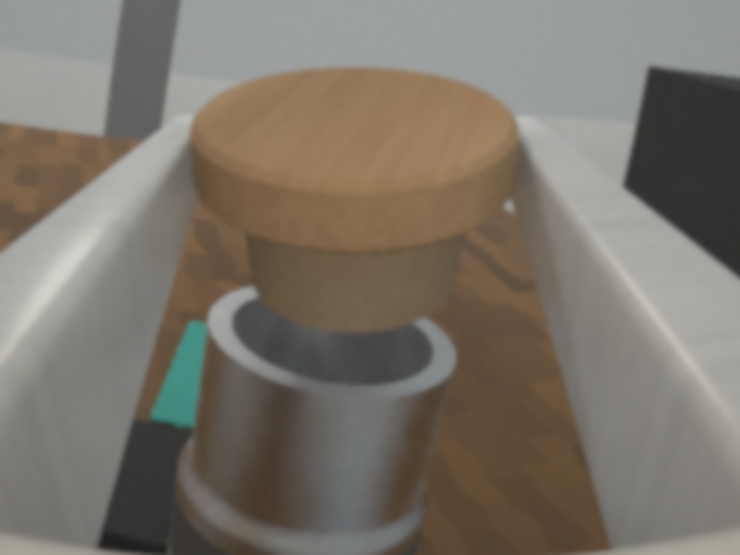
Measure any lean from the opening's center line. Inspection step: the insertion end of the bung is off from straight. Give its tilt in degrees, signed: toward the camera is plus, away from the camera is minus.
-11°
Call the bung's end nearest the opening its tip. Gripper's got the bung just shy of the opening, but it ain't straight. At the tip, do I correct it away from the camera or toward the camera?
Toward
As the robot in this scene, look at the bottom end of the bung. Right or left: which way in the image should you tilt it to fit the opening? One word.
left
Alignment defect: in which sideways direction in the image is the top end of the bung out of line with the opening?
Left
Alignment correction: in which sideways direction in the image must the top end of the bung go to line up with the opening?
Right
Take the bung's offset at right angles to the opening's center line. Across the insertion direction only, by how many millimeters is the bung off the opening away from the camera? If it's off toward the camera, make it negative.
-5.7 mm
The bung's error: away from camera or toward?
Toward the camera.
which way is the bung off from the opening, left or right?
right
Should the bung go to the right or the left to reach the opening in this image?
The left
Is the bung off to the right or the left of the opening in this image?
The right
